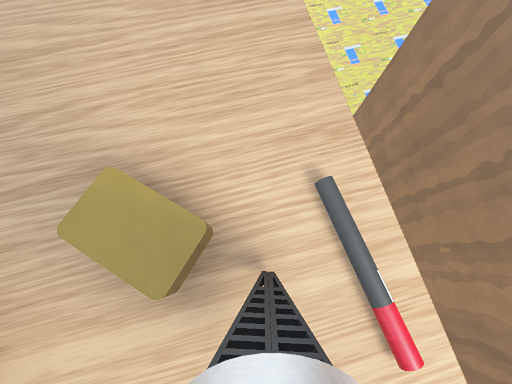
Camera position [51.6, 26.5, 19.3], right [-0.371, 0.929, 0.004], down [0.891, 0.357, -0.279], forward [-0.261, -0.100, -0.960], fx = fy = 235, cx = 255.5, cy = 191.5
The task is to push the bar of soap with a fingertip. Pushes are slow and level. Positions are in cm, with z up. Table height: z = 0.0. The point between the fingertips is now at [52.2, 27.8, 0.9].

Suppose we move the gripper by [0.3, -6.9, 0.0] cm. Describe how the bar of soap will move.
It slides along with almost no turn.

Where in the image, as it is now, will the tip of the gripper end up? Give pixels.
[182, 244]

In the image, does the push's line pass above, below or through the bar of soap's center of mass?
Through it

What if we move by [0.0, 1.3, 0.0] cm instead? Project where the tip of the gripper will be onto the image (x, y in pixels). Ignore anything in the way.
[284, 282]
